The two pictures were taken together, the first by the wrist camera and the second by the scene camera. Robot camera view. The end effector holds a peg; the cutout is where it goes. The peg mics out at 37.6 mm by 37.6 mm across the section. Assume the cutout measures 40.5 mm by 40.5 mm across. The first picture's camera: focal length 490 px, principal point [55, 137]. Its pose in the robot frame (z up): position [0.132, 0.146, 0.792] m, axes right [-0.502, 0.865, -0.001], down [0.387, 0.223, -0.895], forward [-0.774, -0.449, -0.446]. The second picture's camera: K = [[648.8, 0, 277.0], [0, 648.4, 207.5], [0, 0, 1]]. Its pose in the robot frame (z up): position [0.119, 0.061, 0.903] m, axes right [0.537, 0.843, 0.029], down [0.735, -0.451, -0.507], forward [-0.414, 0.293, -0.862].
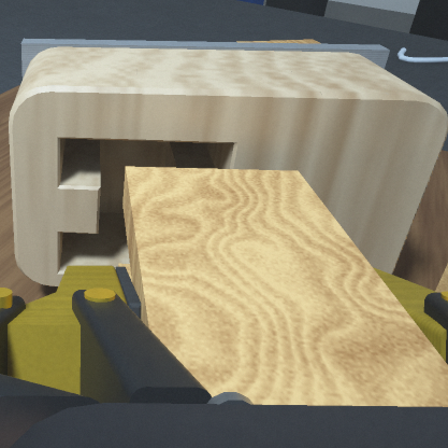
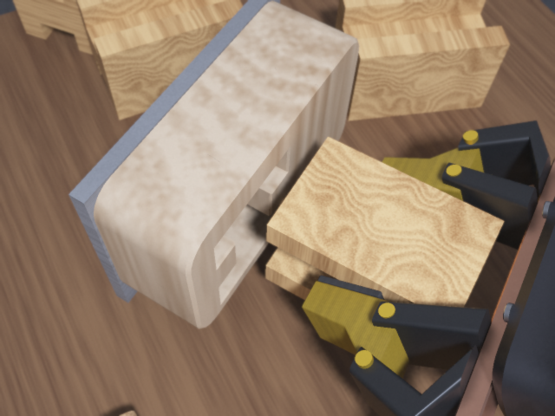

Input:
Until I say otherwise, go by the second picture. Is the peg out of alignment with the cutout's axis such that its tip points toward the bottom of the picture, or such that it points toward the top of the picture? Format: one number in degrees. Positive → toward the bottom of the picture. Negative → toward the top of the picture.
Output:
1
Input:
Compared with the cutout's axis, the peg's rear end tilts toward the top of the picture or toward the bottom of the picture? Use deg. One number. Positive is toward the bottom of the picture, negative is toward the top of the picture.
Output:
-1
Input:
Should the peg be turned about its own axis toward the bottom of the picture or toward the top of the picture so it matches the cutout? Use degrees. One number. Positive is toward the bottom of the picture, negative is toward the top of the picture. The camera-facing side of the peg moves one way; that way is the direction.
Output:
0
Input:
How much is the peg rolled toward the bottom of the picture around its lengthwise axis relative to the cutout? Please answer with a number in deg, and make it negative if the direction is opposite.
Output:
0
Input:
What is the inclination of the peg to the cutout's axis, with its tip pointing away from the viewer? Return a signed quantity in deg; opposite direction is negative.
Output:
0
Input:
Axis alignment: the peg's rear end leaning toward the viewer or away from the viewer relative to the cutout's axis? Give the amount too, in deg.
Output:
0 deg
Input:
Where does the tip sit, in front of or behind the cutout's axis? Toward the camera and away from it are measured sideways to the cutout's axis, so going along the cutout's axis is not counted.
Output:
Behind
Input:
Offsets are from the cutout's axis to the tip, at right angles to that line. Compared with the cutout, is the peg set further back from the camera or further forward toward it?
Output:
Further back
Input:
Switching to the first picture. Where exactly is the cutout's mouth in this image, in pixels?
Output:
[139, 213]
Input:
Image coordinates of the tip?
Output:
[200, 237]
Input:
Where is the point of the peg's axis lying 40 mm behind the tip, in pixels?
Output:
[250, 389]
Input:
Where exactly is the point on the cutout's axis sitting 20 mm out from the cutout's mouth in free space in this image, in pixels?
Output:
[147, 268]
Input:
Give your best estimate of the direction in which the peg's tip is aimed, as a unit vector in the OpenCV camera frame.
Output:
[0.05, -0.44, 0.90]
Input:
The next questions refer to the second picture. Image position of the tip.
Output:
[295, 210]
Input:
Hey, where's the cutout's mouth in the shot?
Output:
[254, 228]
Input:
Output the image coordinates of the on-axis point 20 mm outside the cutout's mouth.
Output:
[307, 258]
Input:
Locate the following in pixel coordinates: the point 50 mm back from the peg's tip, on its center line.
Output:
[435, 282]
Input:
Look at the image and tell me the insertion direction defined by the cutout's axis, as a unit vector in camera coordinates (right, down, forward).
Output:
[-0.85, -0.46, 0.24]
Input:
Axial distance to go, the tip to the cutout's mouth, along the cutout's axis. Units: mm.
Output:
7.5 mm
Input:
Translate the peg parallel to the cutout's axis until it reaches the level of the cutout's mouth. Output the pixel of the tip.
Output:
[276, 199]
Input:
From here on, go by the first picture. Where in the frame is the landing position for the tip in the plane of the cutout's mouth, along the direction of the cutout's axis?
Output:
[194, 218]
